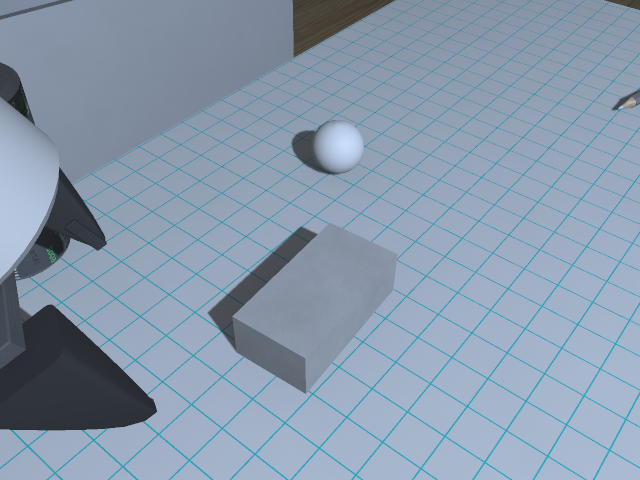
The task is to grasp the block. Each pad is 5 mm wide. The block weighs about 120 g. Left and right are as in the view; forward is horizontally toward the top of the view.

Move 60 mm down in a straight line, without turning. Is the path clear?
Yes.
